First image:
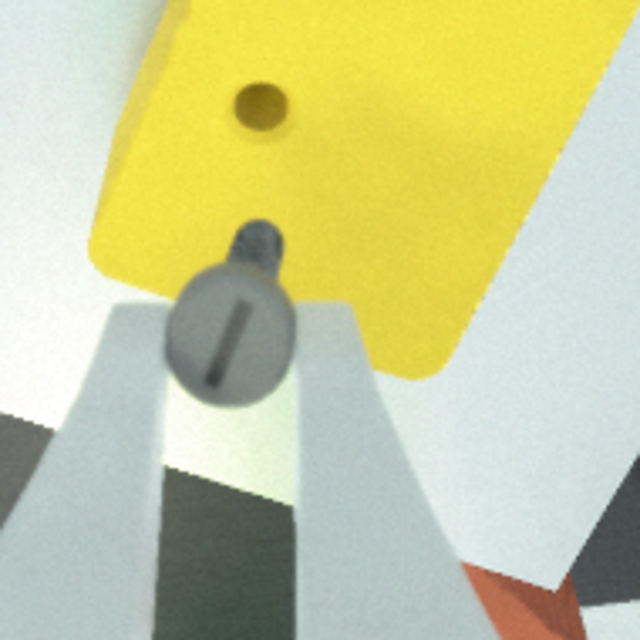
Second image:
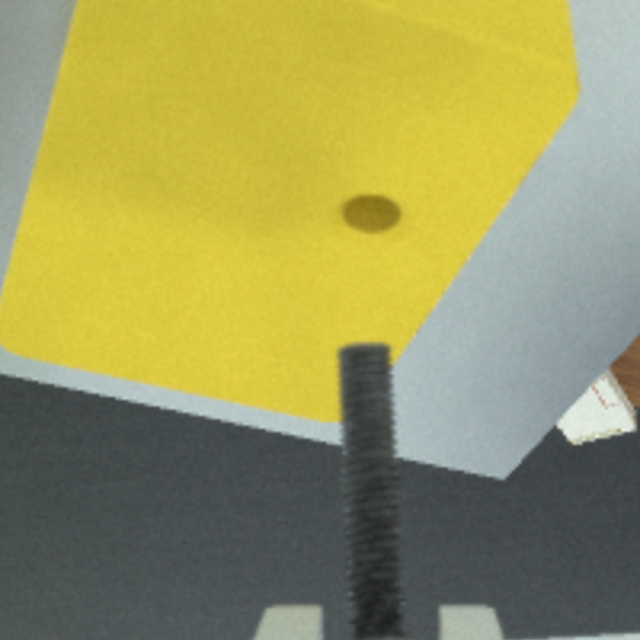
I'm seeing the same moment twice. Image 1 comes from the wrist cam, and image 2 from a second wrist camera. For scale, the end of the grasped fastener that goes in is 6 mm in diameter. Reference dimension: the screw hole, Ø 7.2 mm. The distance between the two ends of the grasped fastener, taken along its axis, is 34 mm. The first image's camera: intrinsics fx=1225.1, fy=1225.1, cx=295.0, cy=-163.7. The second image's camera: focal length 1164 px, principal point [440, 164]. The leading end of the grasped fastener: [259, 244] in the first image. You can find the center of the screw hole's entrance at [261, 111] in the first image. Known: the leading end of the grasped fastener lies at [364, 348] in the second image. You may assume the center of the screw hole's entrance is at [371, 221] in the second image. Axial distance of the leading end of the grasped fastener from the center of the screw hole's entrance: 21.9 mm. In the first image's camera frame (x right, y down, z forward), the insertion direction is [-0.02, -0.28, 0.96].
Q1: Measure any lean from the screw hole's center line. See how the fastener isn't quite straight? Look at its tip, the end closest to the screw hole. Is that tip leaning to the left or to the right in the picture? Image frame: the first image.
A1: Right
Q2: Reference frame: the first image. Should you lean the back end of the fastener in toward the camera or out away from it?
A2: away
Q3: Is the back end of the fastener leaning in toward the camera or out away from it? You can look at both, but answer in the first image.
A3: toward
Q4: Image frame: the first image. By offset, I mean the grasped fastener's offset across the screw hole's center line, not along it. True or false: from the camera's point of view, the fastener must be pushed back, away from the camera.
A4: False
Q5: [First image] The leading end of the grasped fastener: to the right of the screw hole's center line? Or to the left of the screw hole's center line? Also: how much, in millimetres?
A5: 0 mm
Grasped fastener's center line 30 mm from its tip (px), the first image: [232, 330]
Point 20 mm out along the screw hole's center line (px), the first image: [259, 198]
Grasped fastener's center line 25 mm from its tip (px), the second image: [376, 600]
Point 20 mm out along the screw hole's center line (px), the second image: [365, 359]
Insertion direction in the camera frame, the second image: [-0.01, -0.72, 0.70]
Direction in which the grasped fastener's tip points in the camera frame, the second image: [-0.08, -0.91, 0.40]
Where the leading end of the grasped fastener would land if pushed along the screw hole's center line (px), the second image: [370, 195]
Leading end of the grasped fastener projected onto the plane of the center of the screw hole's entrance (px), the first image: [260, 143]
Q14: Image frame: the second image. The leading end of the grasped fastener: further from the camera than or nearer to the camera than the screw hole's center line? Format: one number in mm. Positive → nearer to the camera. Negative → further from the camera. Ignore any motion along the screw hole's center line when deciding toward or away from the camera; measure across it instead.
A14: 5
